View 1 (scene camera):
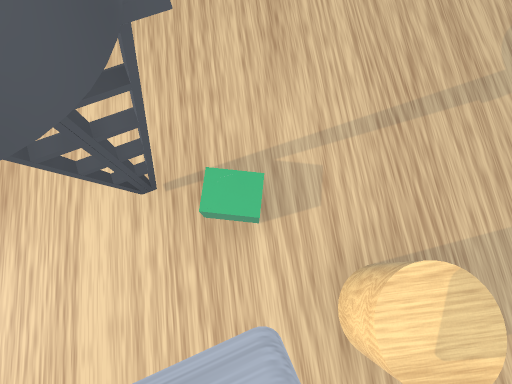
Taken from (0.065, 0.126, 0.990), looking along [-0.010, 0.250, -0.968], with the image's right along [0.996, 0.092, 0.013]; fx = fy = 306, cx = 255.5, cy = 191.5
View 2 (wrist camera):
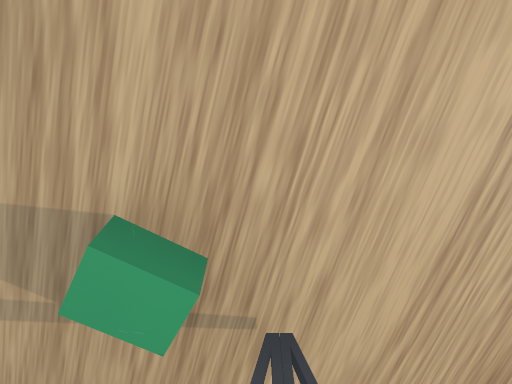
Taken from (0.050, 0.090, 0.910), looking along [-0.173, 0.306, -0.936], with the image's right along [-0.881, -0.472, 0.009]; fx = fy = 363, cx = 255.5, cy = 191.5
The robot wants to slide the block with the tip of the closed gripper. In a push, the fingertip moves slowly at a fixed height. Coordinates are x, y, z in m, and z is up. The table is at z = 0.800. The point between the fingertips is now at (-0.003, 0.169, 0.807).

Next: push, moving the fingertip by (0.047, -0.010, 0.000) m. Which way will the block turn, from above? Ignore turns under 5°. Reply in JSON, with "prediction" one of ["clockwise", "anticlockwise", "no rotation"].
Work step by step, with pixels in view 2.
The push goes from (278, 338) to (168, 263).
In view 2, it goes mostly left.
The center of mass is at (138, 284). Projected to the push's height, it's at (141, 278).
The push's line passes above the center of mass.
Pushing left, above the center of mass, turns it counterclockwise.
Answer: {"prediction": "anticlockwise"}
